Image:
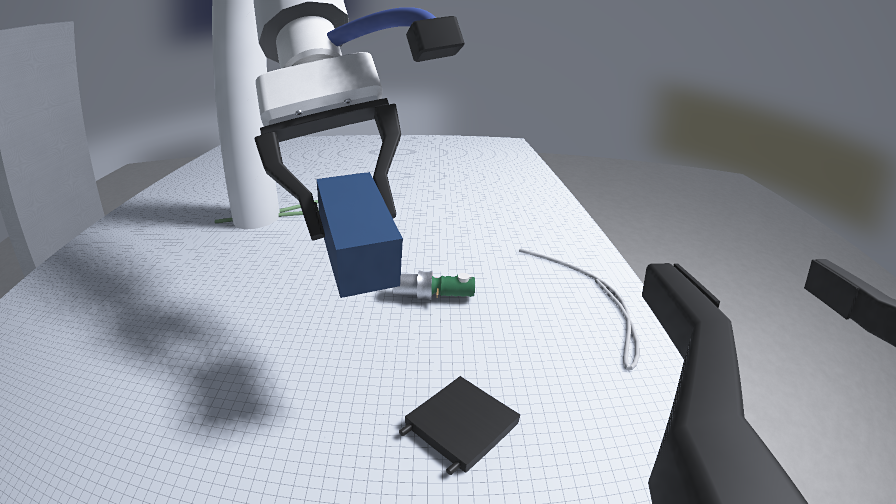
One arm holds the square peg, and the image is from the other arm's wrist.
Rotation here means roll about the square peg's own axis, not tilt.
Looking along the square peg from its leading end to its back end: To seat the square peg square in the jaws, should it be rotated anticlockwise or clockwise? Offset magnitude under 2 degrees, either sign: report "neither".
anticlockwise
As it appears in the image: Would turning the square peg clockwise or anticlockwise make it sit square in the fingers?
anticlockwise
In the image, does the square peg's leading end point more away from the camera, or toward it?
toward
